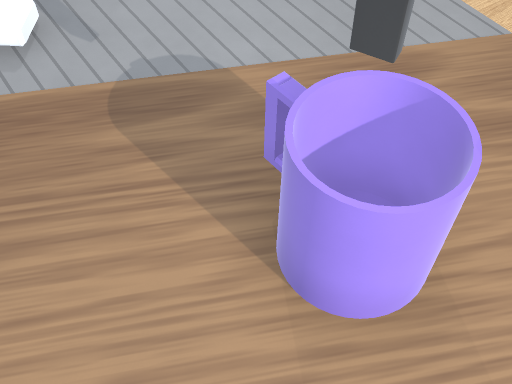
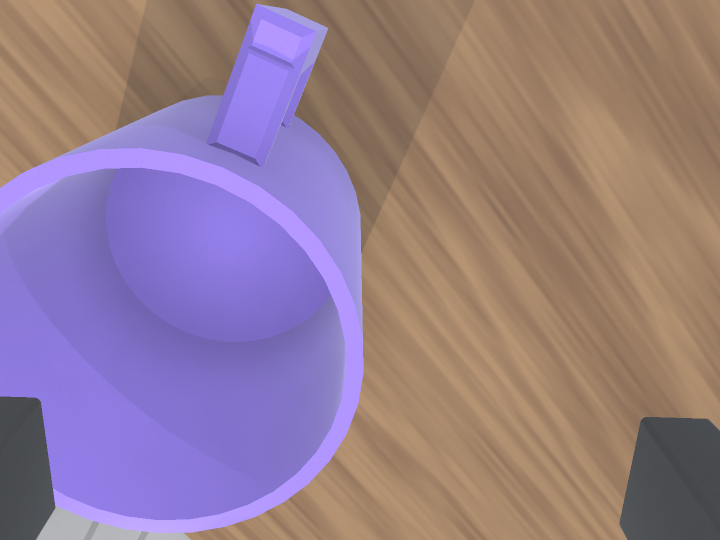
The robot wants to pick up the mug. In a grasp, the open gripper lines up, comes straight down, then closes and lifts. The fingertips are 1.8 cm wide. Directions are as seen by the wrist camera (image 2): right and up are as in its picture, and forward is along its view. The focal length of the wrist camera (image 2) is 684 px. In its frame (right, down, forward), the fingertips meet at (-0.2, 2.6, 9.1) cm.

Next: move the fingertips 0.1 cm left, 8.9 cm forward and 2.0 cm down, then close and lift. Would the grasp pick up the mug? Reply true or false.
false
